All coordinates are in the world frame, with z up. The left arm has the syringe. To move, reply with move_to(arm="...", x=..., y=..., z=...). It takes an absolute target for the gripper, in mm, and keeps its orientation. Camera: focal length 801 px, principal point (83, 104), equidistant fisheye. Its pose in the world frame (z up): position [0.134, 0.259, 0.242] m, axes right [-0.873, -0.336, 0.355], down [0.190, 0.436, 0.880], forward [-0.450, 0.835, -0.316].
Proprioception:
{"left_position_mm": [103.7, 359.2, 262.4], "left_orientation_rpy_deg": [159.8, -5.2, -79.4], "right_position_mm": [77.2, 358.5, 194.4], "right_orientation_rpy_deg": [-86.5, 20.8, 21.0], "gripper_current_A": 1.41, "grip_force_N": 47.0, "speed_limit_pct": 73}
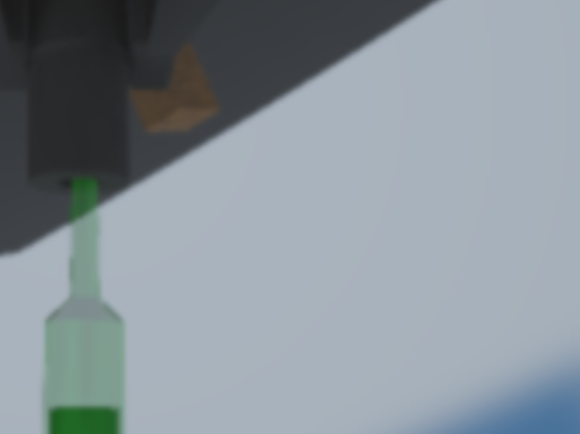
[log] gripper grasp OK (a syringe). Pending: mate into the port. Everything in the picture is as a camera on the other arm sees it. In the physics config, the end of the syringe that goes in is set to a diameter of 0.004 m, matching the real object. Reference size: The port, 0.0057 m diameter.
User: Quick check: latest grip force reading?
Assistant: 47.0 N
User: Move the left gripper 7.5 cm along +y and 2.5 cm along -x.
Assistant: move_to(arm="left", x=78.7, y=434.2, z=262.4)
